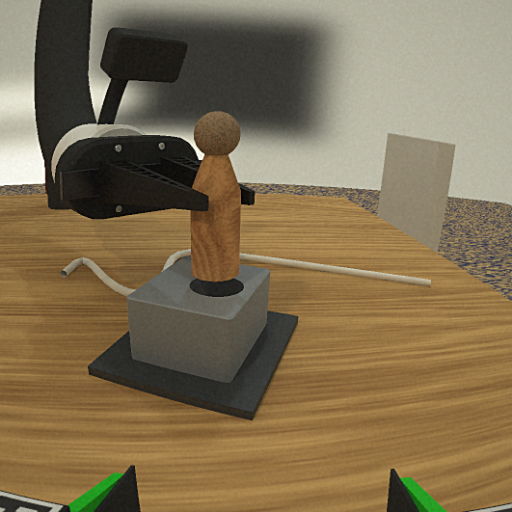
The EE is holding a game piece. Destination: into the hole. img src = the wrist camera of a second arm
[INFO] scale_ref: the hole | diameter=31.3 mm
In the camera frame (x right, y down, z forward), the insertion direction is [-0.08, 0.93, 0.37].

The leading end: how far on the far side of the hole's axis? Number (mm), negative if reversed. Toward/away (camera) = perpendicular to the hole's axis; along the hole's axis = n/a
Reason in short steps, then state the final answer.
Leading end at (215, 272), hole at (216, 285)
Gap along the axis ≈ 6.8 mm
Pushed straight in, it lands at (215, 283)
Its miss has a component of 1.9 px away from the camera
Scale that way ≈ 0.68 px/mm
Offset = 1.9 / 0.68 = 2.8 mm
Answer: 2.8
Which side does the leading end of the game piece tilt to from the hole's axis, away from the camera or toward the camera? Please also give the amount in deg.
away, 1°
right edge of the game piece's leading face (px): (238, 272)
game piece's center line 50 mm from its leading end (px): (215, 185)
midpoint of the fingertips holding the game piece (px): (229, 200)
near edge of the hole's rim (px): (216, 296)
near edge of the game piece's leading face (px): (215, 281)
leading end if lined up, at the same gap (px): (216, 274)
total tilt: 2°
